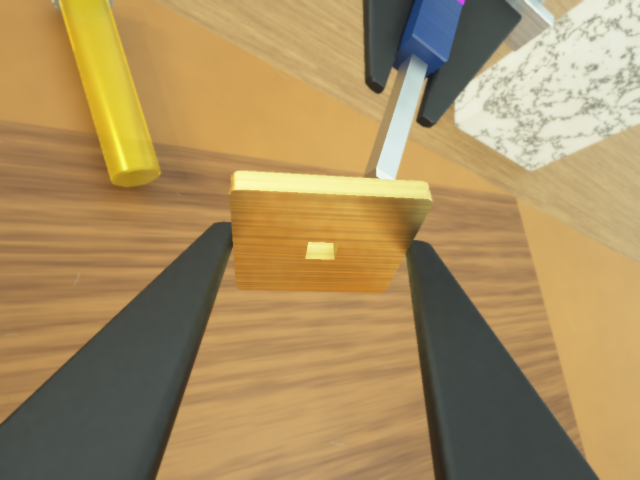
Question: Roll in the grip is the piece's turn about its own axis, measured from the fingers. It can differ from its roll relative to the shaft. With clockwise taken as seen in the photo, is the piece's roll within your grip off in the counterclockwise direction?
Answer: No
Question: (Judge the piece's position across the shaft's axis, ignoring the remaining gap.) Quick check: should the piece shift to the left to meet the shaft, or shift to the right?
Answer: It should shift to the right.
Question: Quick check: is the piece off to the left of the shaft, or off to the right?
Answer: It's off to the left.
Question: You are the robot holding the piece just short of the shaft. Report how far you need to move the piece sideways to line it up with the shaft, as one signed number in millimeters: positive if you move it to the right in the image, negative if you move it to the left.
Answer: +9.4 mm
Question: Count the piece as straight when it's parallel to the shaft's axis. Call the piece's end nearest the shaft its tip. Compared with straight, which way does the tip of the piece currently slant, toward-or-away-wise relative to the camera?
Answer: Away from the camera
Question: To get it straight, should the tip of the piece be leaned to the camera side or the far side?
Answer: Lean it 12° to the camera side.
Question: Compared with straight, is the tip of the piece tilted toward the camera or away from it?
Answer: The tip is tilted 12° away from the camera.
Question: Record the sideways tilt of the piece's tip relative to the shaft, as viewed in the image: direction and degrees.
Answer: Left, 19°
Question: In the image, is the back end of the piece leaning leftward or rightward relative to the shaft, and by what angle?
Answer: Rightward, 19°
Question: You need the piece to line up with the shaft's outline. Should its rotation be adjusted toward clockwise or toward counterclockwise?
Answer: It should be adjusted toward clockwise.
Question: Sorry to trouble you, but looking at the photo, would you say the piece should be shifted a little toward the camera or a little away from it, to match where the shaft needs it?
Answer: away
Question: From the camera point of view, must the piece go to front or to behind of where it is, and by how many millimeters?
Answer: To behind, 5.4 mm
